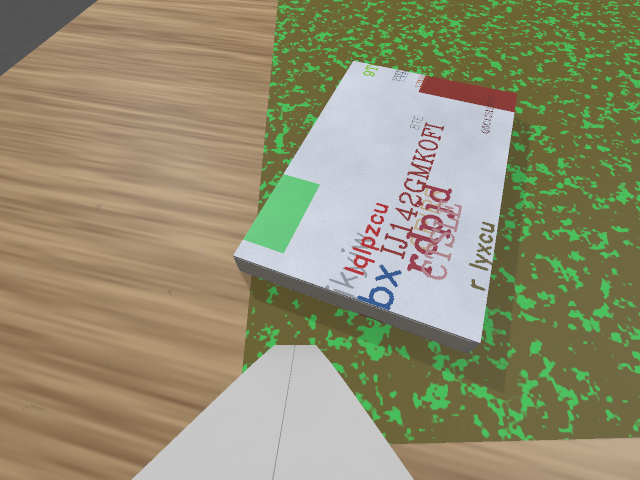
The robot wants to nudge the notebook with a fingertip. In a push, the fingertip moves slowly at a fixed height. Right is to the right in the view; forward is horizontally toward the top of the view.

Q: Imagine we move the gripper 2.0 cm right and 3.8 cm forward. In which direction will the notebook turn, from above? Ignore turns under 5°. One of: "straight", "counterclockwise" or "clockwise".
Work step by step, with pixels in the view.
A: The push goes from (295, 351) to (350, 251).
In the view, it goes mostly up.
The center of mass is at (396, 170).
The push's line passes through the center of mass.
Pushing up, through the center of mass, slides it with almost no turn.
Answer: straight

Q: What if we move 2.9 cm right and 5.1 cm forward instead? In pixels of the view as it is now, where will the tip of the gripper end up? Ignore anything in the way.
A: (371, 223)
